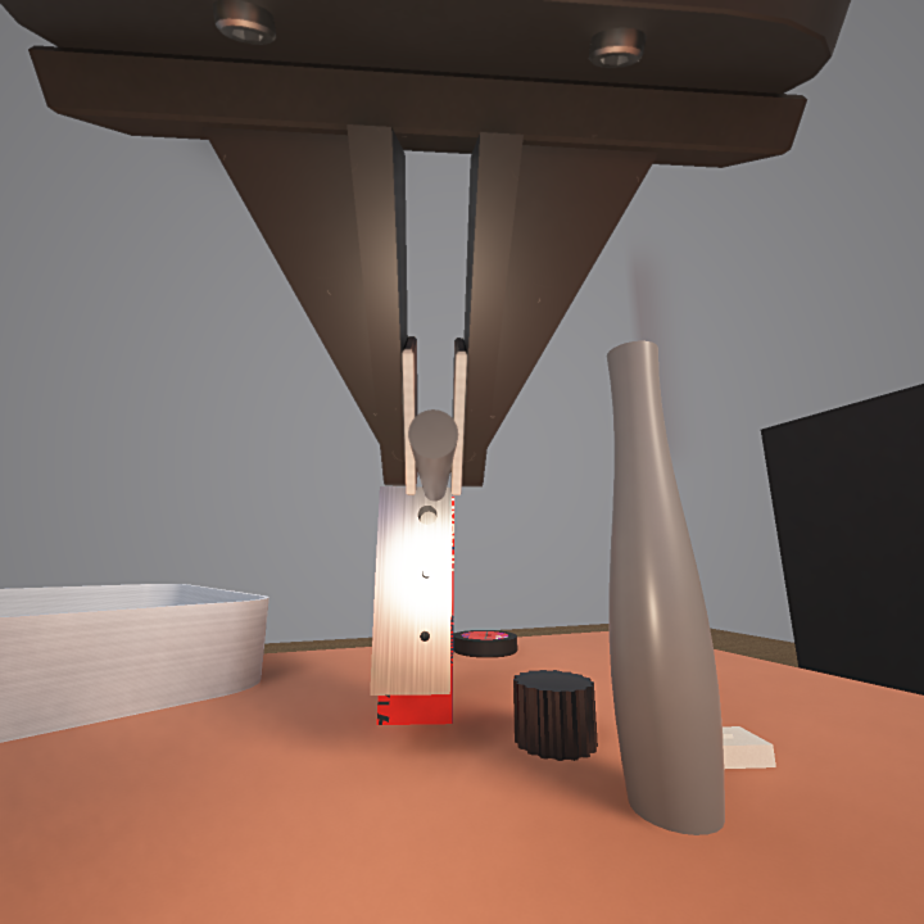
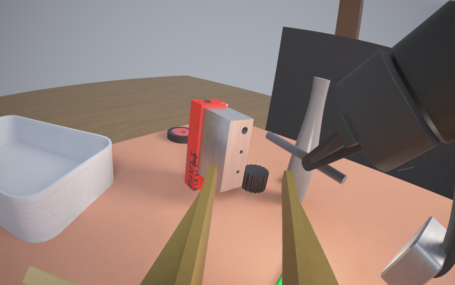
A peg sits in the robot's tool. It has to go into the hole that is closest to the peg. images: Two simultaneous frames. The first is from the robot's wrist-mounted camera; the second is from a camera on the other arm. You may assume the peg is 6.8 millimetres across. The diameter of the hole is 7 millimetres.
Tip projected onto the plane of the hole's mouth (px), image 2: (247, 124)
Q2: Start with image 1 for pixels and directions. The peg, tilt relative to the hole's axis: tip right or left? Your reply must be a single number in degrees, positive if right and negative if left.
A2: -0.3
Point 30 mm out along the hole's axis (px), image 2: (268, 143)
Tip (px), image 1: (434, 490)
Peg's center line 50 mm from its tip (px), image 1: (434, 462)
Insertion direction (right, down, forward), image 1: [-0.06, 0.22, 0.97]
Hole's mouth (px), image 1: (427, 515)
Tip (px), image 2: (268, 135)
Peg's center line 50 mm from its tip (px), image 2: (317, 164)
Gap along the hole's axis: 0.0257 m
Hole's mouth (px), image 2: (244, 130)
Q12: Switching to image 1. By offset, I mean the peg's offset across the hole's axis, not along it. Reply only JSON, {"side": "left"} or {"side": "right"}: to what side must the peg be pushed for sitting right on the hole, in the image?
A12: {"side": "left"}
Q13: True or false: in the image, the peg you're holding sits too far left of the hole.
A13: False
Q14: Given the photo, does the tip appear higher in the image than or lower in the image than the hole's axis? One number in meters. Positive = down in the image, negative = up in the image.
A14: -0.0050
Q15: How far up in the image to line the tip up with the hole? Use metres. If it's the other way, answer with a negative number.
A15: -0.0050
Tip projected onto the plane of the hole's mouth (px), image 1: (435, 501)
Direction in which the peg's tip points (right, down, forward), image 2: [-0.59, -0.42, 0.69]
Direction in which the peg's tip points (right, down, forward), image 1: [-0.06, 0.17, 0.98]
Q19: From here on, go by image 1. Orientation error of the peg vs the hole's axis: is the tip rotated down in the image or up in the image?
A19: Up
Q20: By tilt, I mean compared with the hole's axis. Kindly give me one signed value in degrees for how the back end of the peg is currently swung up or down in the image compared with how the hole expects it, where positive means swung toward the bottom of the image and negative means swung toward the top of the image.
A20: +3.1°
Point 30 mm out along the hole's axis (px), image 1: (425, 504)
